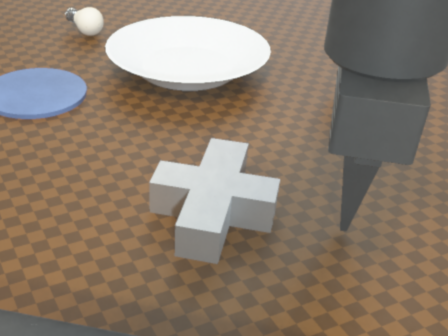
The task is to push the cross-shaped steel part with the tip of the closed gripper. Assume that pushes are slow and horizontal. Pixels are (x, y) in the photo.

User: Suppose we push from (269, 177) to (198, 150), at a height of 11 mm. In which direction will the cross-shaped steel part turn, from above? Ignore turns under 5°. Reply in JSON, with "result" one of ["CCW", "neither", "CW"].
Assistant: {"result": "CCW"}
